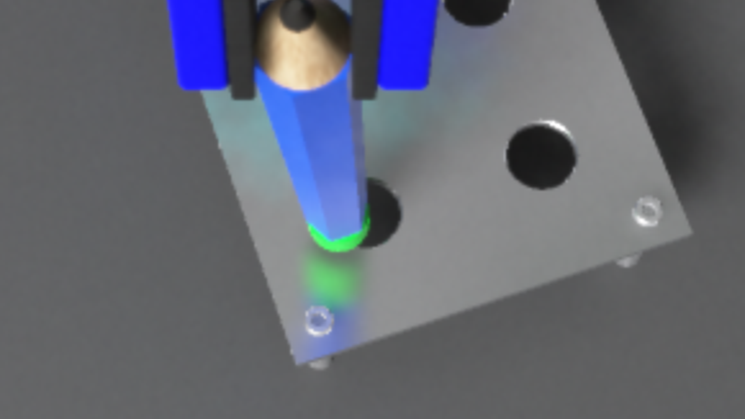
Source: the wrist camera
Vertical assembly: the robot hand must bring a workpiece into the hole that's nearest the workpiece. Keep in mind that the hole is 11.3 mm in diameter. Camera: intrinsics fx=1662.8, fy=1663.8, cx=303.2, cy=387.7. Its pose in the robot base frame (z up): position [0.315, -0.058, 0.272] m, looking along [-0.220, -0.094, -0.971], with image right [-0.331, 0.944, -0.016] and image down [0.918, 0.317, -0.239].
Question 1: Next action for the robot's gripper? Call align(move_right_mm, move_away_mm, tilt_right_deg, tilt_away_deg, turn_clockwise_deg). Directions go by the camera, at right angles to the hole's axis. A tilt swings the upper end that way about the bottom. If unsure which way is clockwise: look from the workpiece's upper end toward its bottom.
align(4.2, 3.4, 1, 13, 0)
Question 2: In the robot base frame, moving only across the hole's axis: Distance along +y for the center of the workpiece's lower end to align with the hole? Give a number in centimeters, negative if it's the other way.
0.30
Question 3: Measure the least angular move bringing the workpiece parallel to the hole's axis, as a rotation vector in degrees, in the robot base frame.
[3, -13, 0]
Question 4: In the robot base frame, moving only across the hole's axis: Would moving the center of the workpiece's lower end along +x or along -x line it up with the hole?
-x
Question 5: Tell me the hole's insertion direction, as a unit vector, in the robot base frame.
[0.00, 0.00, -1.00]
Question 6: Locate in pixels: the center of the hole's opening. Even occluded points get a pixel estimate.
[365, 212]
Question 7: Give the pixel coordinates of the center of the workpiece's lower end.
[339, 221]
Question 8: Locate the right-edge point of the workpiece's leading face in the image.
[363, 222]
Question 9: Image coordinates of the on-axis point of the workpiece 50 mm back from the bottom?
[329, 174]
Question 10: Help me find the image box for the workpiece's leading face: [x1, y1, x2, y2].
[315, 197, 363, 245]
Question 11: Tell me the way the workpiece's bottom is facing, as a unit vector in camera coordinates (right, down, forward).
[0.05, 0.02, 1.00]
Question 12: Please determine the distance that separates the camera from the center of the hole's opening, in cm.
26.8 cm
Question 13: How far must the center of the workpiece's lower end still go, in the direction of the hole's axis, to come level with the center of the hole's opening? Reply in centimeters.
0.47 cm
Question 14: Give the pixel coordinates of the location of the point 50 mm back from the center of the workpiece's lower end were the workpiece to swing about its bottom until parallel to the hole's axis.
[340, 89]
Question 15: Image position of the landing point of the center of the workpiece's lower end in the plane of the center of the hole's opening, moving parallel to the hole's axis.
[339, 231]
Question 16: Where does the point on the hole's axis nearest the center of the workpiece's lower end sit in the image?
[366, 202]
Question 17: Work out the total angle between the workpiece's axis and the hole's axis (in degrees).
13 degrees
